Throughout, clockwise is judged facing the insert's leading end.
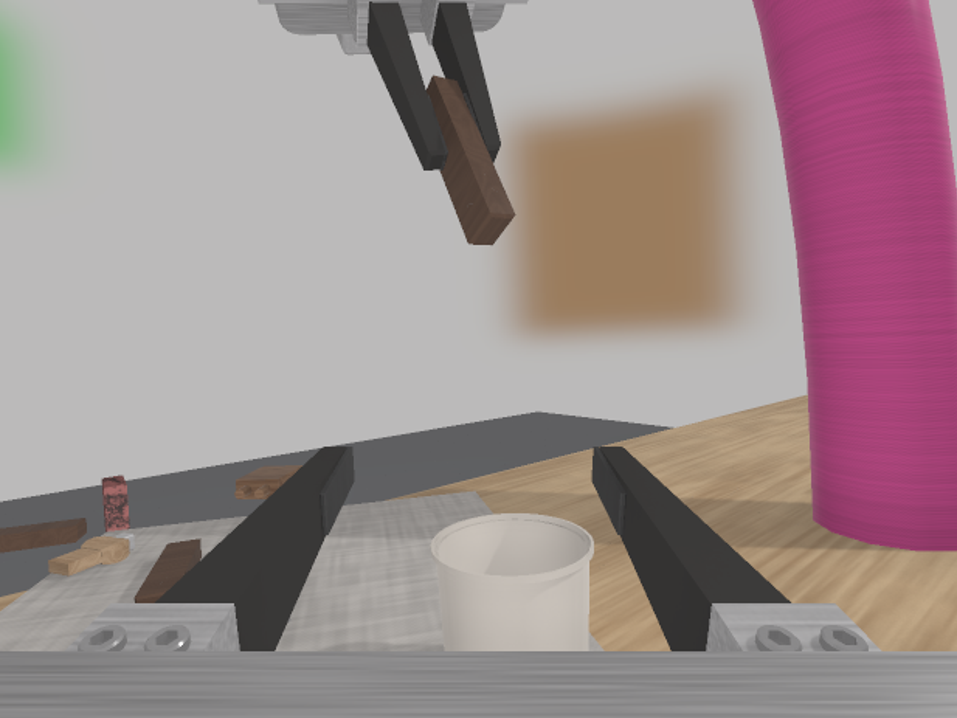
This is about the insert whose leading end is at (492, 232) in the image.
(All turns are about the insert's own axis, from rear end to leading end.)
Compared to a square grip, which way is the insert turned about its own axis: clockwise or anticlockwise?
clockwise
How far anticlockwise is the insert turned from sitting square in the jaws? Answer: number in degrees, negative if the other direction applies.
-16
